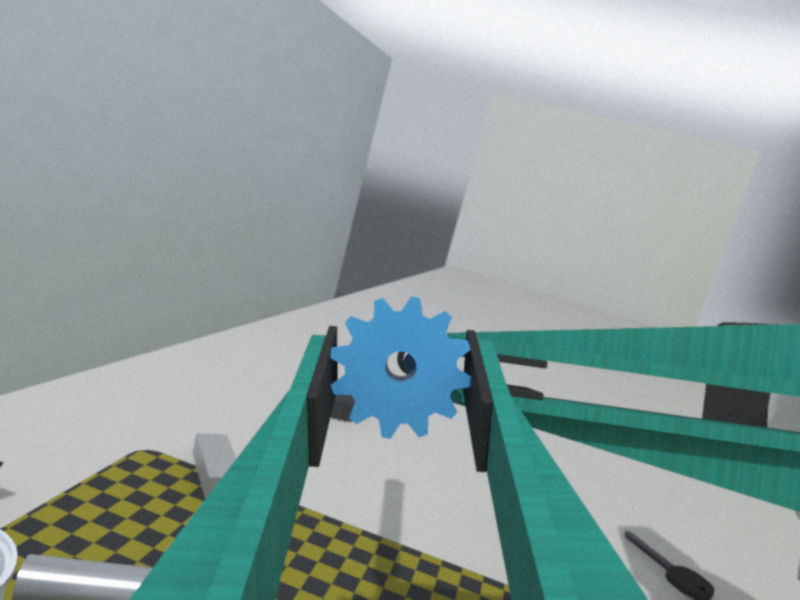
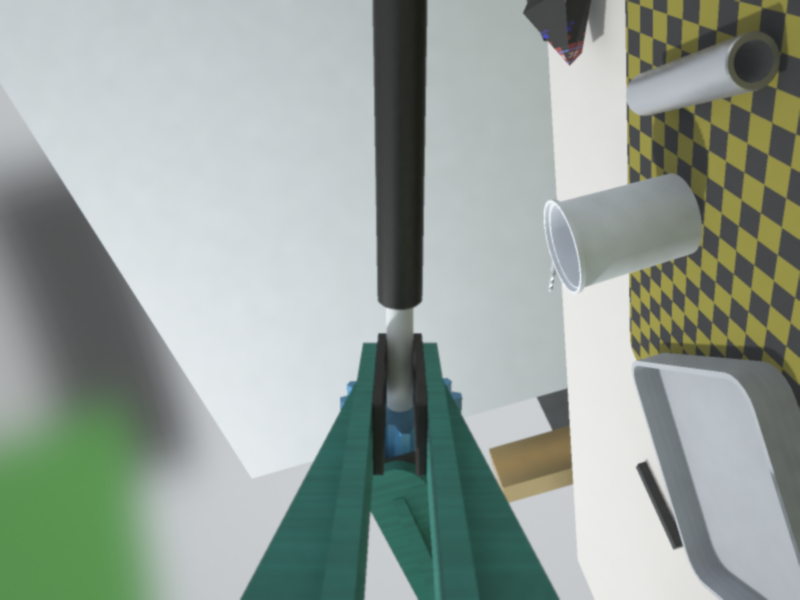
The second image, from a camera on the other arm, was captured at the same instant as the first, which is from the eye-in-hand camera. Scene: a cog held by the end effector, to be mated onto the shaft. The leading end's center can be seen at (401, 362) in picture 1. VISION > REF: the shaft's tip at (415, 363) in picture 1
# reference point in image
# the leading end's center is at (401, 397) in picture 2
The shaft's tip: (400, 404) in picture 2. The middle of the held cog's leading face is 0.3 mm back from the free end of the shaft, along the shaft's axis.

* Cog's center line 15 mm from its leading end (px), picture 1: (400, 365)
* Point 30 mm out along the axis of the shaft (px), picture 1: (417, 370)
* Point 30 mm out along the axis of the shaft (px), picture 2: (400, 497)
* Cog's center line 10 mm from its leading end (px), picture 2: (401, 429)
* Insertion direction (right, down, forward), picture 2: [0.00, -0.91, -0.42]
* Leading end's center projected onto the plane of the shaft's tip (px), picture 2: (401, 396)
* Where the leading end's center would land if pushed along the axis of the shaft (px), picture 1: (401, 362)
